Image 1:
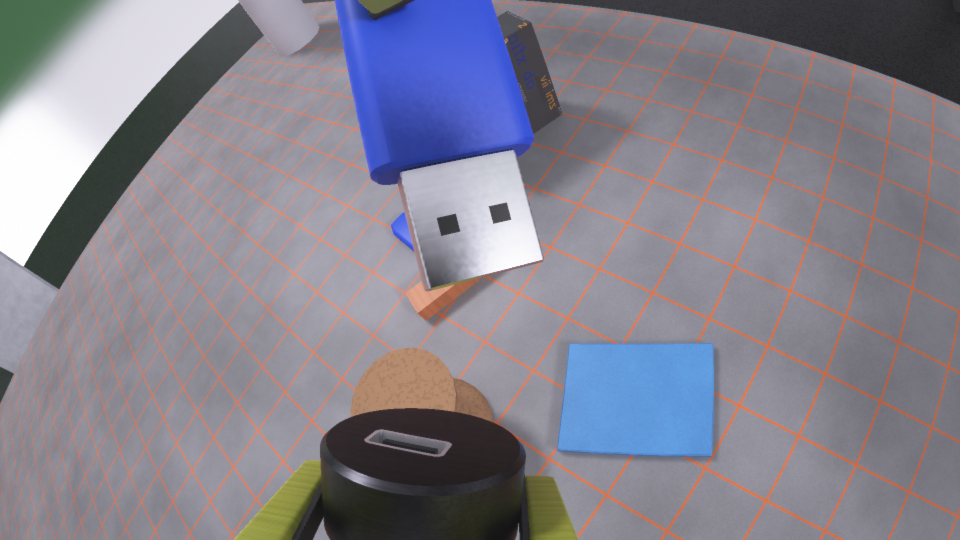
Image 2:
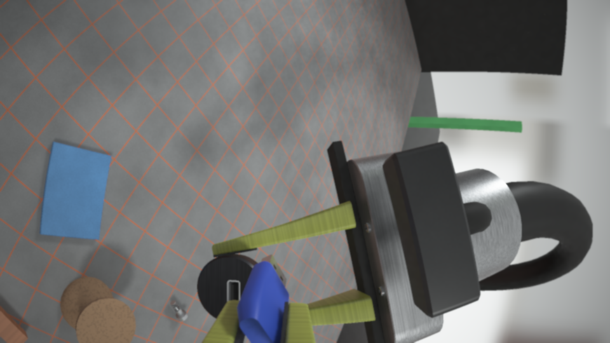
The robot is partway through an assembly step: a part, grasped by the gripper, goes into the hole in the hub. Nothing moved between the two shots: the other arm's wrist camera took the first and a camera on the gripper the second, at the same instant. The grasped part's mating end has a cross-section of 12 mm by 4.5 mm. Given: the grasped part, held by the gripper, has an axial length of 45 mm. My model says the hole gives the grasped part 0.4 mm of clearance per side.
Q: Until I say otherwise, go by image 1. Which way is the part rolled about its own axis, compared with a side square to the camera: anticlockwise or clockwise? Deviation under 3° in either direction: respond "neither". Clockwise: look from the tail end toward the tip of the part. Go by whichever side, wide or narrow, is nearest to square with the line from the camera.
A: anticlockwise
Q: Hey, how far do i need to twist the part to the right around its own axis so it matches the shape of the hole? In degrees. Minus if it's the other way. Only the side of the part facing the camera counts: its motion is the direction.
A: -27
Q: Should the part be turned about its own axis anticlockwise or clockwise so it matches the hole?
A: clockwise
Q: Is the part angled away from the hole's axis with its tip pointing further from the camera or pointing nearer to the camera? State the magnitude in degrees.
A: 5° nearer
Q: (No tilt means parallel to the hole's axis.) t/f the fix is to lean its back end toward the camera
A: true
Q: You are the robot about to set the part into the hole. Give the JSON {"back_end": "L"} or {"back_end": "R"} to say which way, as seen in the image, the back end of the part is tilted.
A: {"back_end": "L"}
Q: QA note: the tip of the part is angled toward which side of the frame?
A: Right
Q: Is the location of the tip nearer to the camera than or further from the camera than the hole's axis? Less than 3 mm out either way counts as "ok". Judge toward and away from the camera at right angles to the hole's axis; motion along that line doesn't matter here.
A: nearer
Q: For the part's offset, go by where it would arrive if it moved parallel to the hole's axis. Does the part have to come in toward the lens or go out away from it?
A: out
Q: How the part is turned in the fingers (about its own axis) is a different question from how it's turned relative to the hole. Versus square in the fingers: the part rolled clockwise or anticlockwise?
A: anticlockwise
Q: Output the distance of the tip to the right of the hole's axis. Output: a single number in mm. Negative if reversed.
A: 8.5
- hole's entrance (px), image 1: (408, 442)
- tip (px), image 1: (484, 277)
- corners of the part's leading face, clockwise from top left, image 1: (424, 292), (531, 264), (545, 261), (429, 291)
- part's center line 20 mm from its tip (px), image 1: (436, 94)
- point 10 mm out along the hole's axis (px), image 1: (409, 386)
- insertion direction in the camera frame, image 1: [-0.07, 1.00, 0.05]
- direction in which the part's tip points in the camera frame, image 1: [0.25, 0.97, -0.01]
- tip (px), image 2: (274, 268)
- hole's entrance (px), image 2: (233, 294)
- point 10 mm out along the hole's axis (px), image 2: (228, 297)
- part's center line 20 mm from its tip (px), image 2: (268, 293)
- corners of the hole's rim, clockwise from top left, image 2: (228, 281), (238, 282), (238, 306), (228, 306)
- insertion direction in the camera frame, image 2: [0.01, 0.22, 0.98]
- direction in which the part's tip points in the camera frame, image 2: [0.00, -0.10, 0.99]
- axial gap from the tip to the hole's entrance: 30.2 mm
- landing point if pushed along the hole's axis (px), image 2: (281, 263)
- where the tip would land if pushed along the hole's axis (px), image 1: (466, 536)
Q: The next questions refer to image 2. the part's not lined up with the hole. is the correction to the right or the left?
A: to the left
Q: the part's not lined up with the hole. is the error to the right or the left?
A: to the right
